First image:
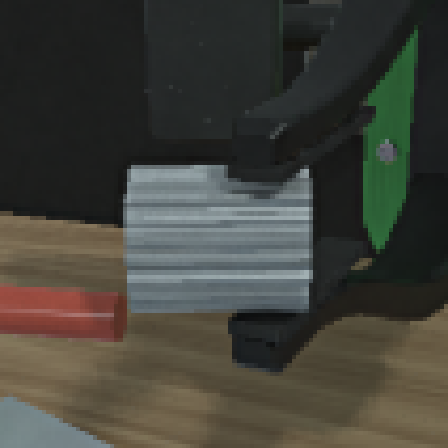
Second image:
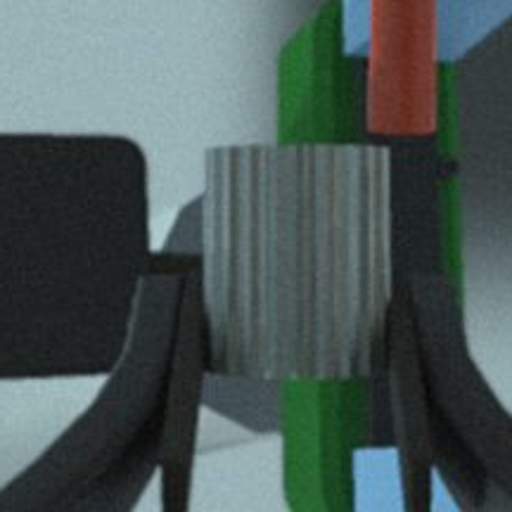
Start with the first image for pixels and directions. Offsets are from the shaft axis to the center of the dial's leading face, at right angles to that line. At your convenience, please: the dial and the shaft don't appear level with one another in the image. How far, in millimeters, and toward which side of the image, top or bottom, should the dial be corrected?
Toward the bottom, 11 mm

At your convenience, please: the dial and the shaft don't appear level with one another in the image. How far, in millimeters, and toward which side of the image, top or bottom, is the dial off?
Toward the top, 11 mm

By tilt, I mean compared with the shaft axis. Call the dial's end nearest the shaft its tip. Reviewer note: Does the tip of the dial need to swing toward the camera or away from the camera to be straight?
The tip needs to swing 10° away from the camera.

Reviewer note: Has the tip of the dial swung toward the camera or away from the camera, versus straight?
The tip has swung 10° toward the camera.

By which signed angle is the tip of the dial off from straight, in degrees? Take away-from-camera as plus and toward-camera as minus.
-10°

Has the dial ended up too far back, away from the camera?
No

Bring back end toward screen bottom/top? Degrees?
Toward screen bottom, 4°

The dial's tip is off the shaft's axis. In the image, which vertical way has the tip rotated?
Down
